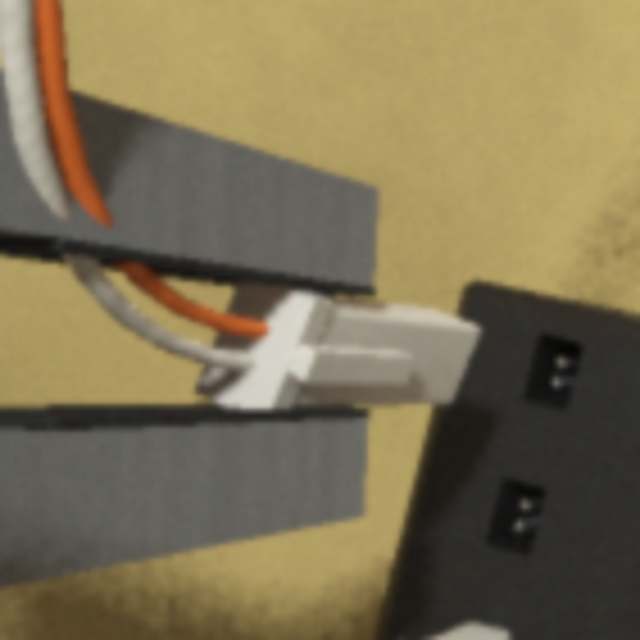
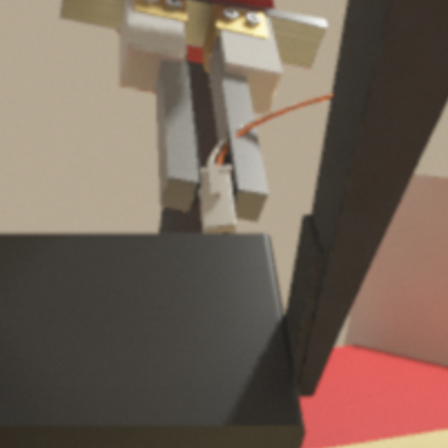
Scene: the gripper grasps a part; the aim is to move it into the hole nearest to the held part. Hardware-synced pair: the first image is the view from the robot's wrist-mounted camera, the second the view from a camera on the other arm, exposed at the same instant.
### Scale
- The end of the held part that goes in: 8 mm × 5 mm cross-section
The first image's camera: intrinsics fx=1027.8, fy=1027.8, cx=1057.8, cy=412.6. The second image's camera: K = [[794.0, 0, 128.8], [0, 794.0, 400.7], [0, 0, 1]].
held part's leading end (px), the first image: (442, 357)
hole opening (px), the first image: (553, 372)
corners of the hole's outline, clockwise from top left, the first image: (539, 331), (584, 343), (566, 412), (521, 401)
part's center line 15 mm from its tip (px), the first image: (339, 351)
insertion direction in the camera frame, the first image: [-0.04, -0.02, 1.00]
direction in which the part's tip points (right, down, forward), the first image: [-0.04, -0.02, 1.00]
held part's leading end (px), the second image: (220, 234)
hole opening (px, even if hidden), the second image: (224, 286)
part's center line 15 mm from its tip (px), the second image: (215, 197)
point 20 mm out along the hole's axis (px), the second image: (218, 230)
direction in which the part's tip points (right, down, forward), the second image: [0.00, 0.76, -0.64]
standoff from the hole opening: 20.6 mm
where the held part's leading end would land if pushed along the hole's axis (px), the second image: (226, 291)
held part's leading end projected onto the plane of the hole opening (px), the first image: (541, 362)

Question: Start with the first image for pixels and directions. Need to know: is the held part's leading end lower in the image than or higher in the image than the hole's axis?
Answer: higher

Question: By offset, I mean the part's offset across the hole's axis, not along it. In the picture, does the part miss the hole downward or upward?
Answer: It misses upward in the picture.

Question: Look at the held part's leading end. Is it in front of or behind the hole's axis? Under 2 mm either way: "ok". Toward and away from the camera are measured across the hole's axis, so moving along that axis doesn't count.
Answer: ok

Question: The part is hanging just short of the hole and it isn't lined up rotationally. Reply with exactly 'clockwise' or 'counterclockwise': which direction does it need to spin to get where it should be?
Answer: counterclockwise

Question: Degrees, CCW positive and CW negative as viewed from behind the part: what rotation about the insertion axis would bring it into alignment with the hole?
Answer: 8°

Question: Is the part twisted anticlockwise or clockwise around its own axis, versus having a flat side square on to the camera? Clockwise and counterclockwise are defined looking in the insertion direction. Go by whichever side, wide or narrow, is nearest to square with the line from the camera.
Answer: clockwise

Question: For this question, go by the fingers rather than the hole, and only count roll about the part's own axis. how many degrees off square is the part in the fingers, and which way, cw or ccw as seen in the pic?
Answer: 19° cw

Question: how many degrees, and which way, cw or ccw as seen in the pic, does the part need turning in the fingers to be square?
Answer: 19° ccw

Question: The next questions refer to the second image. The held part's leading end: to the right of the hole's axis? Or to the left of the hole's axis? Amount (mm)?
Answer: 0.4 mm right

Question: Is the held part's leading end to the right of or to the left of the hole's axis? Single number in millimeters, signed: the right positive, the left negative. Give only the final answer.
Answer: 0.4
